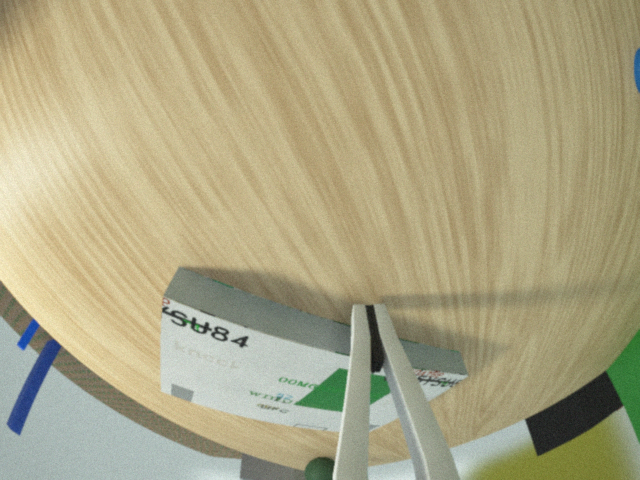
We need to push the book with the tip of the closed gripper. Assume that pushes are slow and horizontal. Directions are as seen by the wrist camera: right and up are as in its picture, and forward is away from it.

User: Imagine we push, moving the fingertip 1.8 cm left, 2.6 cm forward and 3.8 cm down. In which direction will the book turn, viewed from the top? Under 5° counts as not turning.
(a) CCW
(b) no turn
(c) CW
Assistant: b

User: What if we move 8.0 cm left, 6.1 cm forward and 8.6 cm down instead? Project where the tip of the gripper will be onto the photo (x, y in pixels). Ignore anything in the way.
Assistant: (253, 389)

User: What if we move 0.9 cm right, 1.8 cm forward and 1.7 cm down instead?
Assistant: (376, 329)

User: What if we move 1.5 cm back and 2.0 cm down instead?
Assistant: (371, 358)

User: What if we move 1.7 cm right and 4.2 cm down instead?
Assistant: (394, 378)
